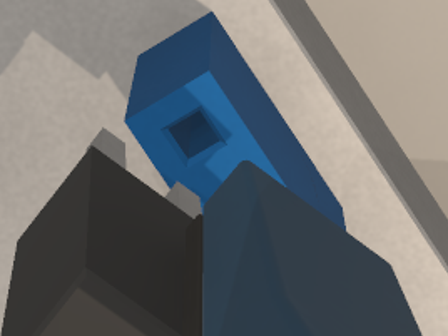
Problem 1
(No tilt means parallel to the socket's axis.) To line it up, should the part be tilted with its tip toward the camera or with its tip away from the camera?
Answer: Tilt it 3° with its tip toward the camera.

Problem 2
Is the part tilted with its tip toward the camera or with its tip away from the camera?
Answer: It's tilted 3° with its tip away from the camera.

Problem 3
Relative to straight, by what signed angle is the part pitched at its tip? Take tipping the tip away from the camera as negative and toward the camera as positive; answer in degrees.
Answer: -3°

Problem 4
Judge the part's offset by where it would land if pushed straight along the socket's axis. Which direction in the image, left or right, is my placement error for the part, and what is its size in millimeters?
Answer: Left, 5.5 mm

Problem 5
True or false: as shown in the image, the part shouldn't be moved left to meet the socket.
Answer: True

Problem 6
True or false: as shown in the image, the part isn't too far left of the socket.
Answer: False

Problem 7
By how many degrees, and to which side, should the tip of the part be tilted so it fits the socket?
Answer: 5° to the right

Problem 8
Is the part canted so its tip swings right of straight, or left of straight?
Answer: Left

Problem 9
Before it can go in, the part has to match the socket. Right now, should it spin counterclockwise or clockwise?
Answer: clockwise

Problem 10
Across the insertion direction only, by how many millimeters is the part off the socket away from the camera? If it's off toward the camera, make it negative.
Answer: -3.3 mm
